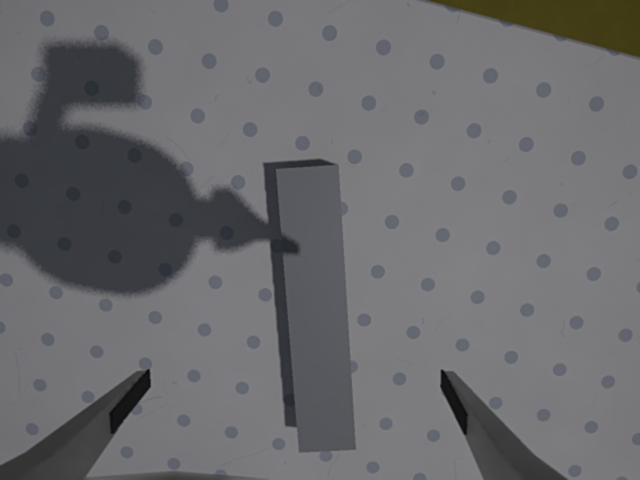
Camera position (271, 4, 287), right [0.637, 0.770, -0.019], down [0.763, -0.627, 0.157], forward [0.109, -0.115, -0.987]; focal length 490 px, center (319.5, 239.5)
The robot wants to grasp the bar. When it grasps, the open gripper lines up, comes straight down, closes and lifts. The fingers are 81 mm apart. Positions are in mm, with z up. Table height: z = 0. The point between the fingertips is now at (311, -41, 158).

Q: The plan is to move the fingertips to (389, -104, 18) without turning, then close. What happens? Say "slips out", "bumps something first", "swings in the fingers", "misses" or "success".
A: success
